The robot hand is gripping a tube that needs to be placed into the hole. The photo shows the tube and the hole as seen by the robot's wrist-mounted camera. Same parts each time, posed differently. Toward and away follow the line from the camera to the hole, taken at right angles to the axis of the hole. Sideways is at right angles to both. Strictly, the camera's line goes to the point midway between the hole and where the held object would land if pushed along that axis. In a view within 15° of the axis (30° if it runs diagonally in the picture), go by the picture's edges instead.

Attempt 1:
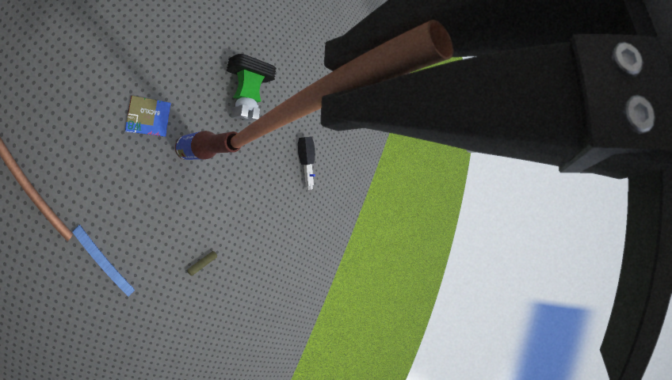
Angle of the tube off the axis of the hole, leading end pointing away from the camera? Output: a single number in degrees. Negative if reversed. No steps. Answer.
+16
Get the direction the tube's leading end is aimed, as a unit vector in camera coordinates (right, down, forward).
[-0.57, -0.01, 0.82]
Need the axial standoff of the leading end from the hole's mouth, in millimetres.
1

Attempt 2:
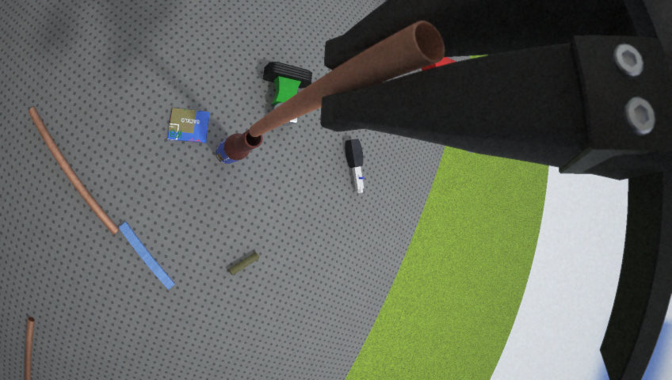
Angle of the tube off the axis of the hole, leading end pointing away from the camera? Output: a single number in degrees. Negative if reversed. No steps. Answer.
+7
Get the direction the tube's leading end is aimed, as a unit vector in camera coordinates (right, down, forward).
[-0.47, -0.07, 0.88]
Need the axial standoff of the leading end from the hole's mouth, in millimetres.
5

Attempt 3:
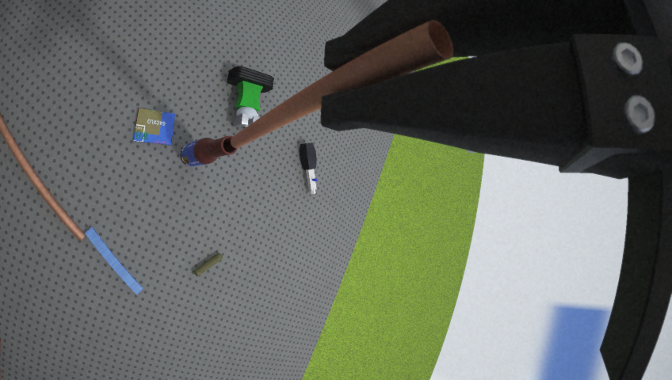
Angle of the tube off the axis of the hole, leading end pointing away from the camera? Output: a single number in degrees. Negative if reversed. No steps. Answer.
+13
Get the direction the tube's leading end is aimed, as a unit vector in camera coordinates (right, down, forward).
[-0.57, -0.01, 0.82]
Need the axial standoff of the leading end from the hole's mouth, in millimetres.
19
